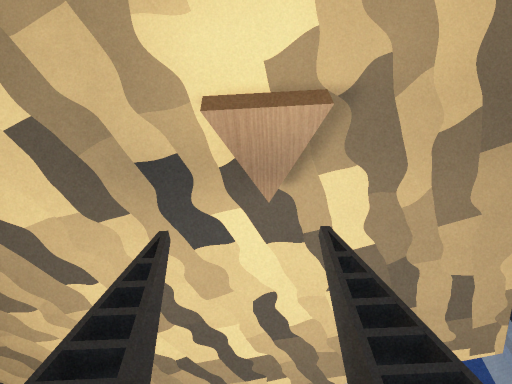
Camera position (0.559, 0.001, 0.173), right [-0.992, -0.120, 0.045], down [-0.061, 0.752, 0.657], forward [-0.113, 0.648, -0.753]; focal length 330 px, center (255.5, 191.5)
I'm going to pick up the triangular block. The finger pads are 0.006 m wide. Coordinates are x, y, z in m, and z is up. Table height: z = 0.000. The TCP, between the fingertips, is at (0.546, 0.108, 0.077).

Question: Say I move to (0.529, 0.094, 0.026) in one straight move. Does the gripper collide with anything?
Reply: No.

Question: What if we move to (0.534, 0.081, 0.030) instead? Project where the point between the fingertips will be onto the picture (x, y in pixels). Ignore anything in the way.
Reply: (273, 127)

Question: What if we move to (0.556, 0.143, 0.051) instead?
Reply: (220, 239)

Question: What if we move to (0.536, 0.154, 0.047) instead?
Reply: (253, 248)

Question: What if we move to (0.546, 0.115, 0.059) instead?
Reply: (242, 215)
